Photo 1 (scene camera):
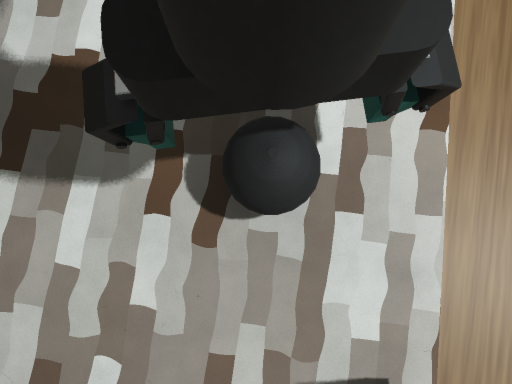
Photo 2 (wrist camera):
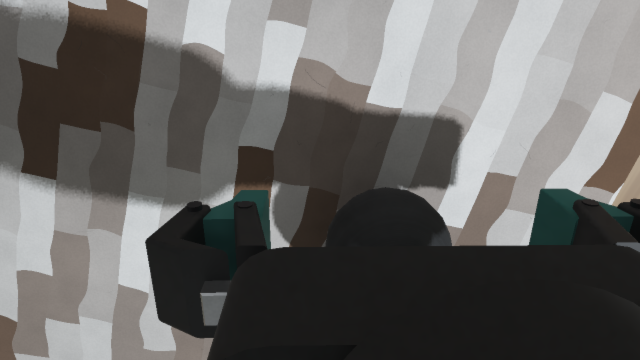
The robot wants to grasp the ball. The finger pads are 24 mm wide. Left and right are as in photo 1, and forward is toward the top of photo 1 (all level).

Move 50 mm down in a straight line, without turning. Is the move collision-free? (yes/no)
no
